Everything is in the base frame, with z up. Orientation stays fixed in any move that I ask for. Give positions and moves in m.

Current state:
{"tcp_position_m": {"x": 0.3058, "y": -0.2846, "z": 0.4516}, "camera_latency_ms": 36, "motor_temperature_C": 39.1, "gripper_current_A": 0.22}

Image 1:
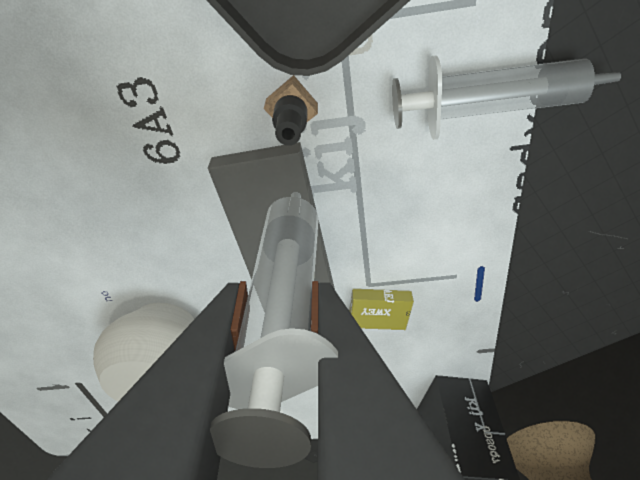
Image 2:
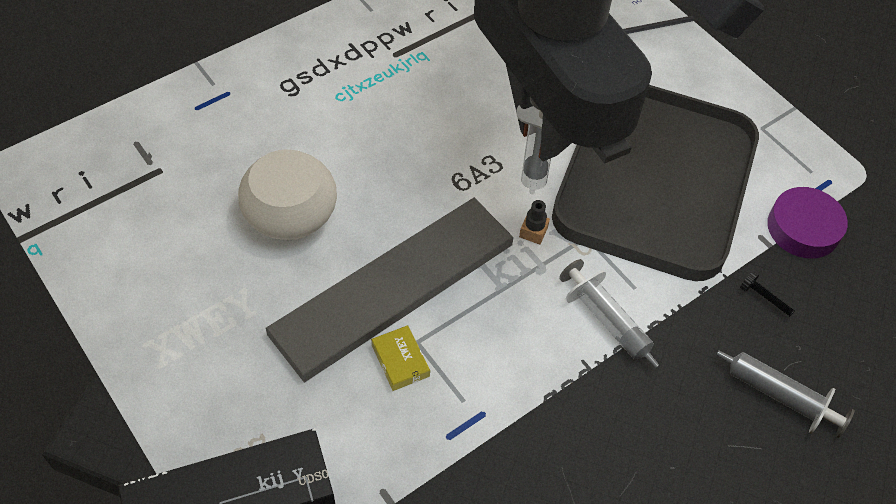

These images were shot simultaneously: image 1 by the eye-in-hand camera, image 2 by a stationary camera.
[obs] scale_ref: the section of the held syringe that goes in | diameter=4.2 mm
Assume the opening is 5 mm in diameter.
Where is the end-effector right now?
{"x": 0.3058, "y": -0.2846, "z": 0.4516}

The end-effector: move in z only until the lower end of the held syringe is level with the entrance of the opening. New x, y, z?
{"x": 0.3058, "y": -0.2846, "z": 0.4260}

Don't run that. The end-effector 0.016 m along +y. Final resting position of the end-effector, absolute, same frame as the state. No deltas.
{"x": 0.3058, "y": -0.2686, "z": 0.4516}
